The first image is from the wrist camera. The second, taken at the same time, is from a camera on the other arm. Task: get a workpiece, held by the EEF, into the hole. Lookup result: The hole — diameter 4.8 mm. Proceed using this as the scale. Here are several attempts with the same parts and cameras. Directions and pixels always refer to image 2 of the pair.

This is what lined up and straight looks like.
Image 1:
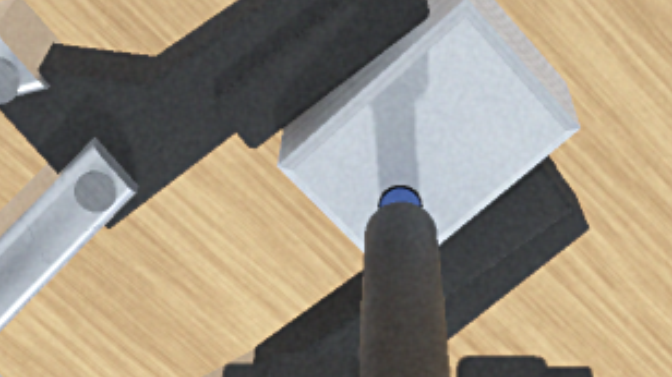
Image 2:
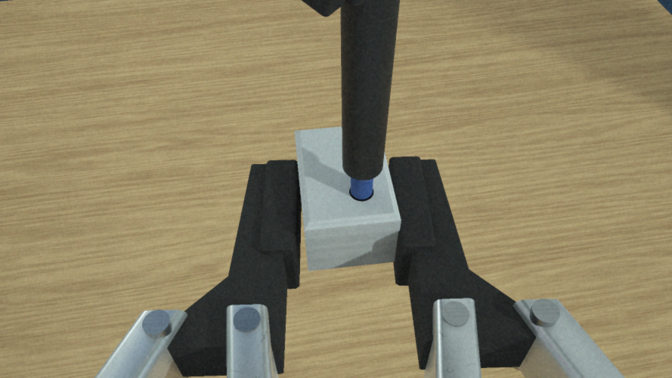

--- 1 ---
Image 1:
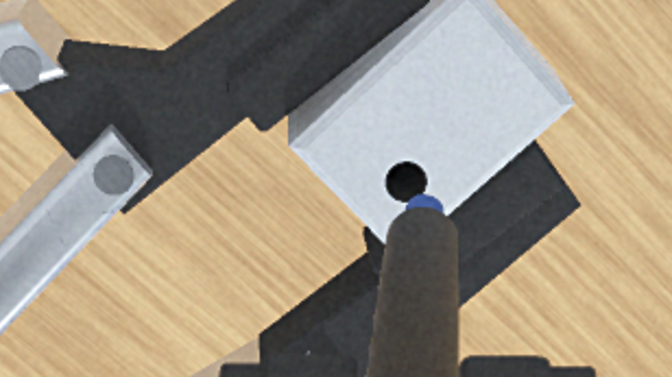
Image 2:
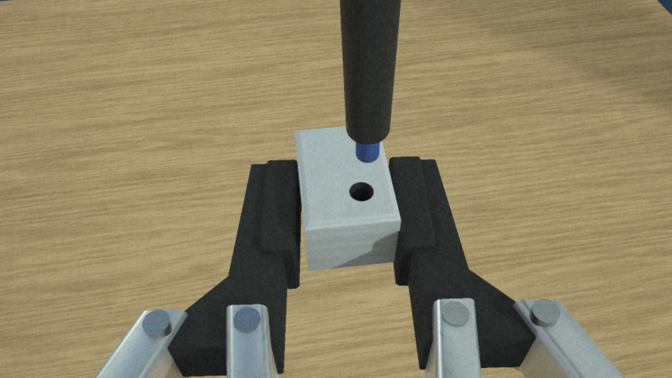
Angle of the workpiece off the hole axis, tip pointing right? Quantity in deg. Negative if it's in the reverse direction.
1
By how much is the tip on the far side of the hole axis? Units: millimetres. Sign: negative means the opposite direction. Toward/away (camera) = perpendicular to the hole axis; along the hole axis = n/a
1.0
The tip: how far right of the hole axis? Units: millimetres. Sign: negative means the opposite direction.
0.8
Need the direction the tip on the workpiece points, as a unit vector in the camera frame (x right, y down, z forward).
[0.04, 0.54, 0.84]

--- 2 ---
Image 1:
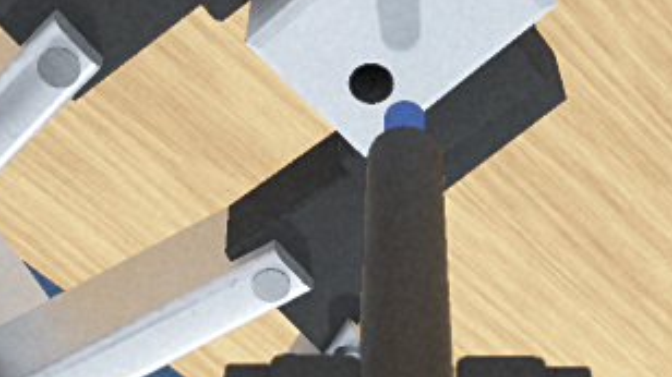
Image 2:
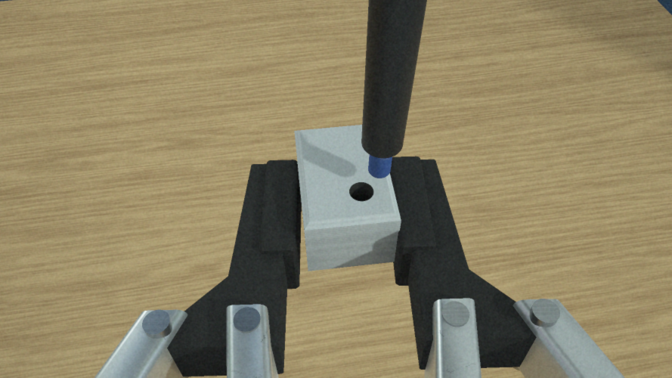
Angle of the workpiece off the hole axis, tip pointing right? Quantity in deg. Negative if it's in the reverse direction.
-1
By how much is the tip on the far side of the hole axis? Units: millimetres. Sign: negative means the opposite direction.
2.2
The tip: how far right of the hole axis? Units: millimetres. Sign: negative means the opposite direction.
3.1
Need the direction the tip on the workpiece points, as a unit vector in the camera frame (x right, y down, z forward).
[-0.01, 0.62, 0.79]

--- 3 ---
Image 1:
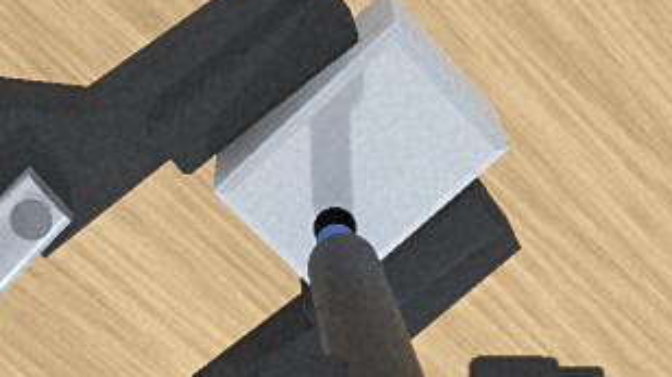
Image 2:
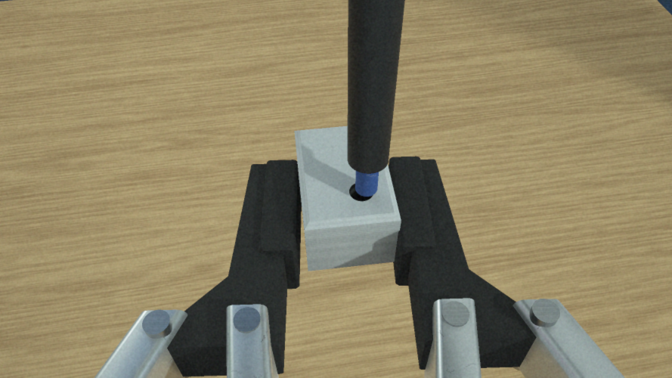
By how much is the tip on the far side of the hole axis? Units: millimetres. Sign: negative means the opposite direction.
-0.5
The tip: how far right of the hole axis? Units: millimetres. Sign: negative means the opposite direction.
0.9
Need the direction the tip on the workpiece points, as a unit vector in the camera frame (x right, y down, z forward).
[0.00, 0.70, 0.72]

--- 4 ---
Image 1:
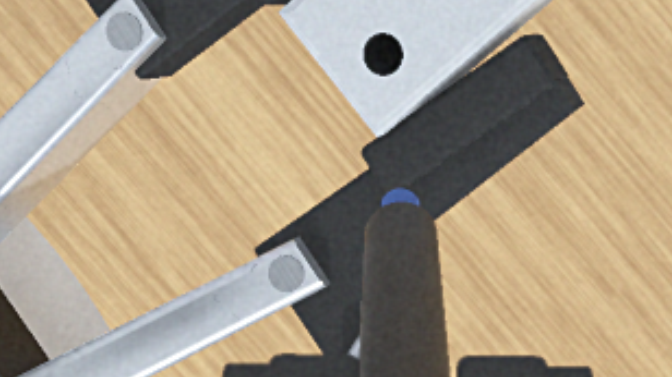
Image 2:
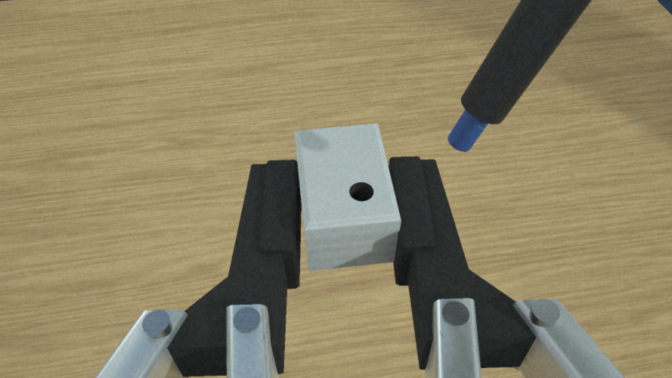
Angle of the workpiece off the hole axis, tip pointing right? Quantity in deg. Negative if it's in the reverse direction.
-18
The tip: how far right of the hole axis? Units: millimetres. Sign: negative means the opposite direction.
15.9
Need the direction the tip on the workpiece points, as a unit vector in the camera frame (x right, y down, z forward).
[-0.33, 0.66, 0.68]
